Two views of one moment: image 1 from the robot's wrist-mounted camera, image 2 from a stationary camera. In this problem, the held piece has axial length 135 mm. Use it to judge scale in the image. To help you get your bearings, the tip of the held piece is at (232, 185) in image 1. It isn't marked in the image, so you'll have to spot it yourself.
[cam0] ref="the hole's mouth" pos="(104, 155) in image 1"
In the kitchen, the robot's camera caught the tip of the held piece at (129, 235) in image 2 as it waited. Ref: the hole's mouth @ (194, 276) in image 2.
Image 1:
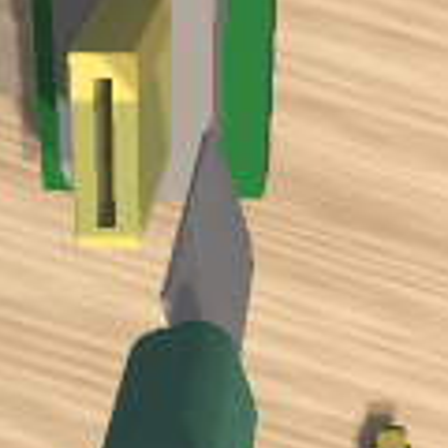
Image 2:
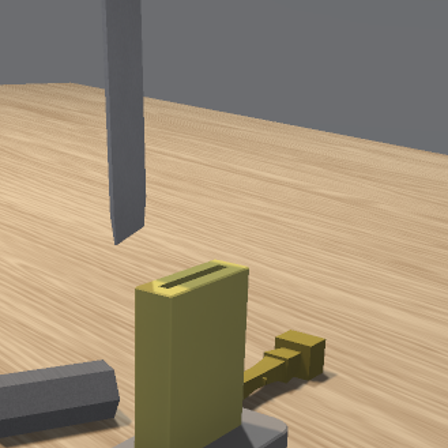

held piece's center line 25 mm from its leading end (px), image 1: (220, 245)
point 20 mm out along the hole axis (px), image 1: (83, 202)
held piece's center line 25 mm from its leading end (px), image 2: (126, 139)
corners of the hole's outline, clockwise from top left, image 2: (157, 286), (218, 264), (228, 266), (168, 288)
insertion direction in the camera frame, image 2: [-0.04, 0.93, 0.37]
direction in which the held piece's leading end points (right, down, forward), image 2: [-0.01, 0.92, 0.38]
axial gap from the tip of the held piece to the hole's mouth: 6 mm
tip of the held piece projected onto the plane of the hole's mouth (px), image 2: (129, 258)
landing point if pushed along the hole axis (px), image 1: (235, 171)
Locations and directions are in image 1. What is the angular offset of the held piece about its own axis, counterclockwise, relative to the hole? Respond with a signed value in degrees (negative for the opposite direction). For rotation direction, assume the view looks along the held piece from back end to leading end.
19
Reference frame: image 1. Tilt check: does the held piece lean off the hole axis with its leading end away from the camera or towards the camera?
away
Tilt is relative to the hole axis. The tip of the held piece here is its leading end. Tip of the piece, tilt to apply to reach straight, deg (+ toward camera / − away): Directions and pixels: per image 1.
2°
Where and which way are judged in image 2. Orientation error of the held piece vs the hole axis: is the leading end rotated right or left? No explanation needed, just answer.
right
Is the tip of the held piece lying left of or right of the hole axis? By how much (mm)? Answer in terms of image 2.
17 mm left
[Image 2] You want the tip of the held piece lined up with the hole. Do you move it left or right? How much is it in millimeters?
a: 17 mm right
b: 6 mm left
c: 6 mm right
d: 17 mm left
a
